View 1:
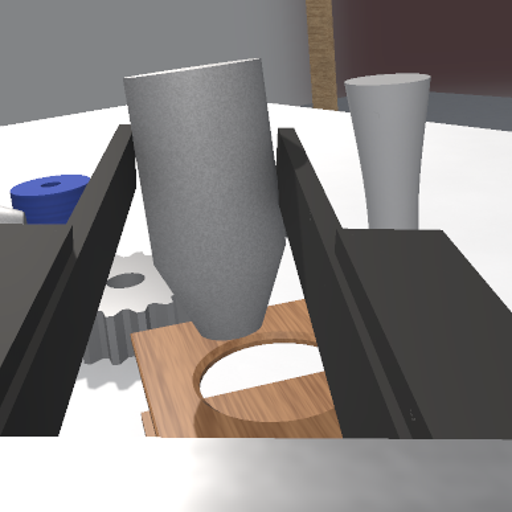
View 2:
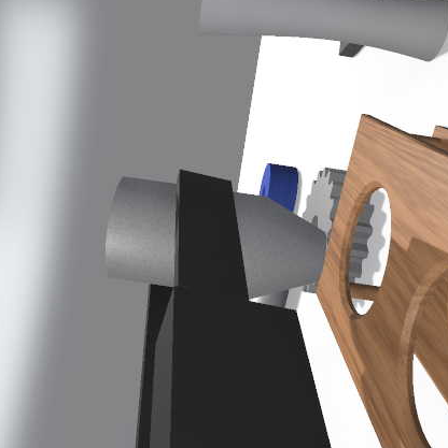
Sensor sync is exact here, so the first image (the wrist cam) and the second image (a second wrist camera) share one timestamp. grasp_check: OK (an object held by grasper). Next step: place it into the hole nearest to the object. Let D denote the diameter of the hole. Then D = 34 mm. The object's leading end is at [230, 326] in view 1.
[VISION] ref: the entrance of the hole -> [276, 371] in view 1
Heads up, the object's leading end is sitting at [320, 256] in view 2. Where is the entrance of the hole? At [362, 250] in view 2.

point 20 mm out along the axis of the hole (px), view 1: [269, 285]
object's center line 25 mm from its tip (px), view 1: [214, 219]
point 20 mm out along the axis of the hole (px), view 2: [287, 238]
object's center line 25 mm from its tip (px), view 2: [232, 243]
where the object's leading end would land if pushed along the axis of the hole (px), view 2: [346, 260]
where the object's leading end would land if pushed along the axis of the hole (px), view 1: [233, 357]

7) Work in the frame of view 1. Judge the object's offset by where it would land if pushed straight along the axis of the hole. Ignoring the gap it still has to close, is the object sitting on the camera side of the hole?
No

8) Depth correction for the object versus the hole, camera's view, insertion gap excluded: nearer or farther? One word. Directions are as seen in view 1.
nearer

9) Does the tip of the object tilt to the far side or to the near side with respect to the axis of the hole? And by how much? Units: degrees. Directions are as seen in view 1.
4° to the near side

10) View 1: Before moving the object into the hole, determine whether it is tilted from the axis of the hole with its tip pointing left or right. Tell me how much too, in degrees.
3° right

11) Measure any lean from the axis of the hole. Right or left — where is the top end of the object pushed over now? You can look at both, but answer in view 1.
It is pushed over to the left.

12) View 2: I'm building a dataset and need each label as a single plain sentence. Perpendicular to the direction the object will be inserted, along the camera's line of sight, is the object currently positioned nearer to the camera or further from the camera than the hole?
It is positioned further from the camera.

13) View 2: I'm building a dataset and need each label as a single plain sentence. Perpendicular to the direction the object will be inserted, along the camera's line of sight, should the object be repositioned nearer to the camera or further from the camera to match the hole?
It should be repositioned nearer to the camera.
